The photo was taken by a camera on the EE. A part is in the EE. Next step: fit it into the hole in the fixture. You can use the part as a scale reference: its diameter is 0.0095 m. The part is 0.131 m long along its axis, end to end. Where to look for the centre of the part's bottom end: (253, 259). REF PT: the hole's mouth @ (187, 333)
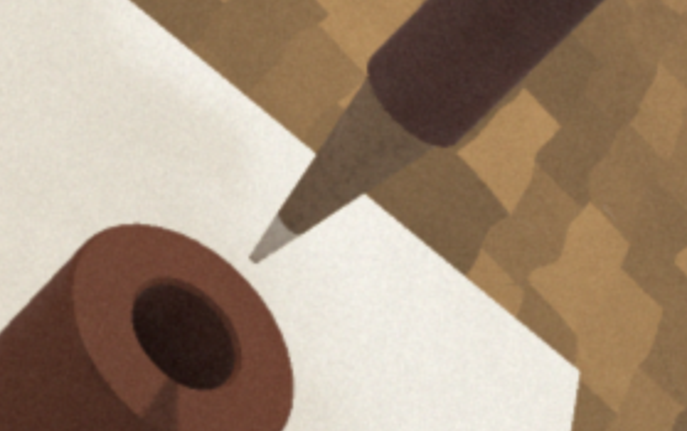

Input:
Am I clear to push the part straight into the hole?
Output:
Not yet. Move the part 1 mm to the near side. Then slide it straight in.
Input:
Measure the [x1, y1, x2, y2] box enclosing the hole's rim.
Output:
[135, 281, 237, 387]
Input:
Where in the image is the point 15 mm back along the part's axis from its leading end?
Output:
(368, 144)
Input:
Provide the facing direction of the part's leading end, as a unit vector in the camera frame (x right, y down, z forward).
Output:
[-0.66, 0.68, 0.32]
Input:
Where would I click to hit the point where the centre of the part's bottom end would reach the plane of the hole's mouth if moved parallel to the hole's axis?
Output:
(190, 321)
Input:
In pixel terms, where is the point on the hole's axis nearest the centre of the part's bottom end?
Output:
(250, 270)
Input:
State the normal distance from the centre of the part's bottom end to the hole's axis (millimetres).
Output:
1 mm
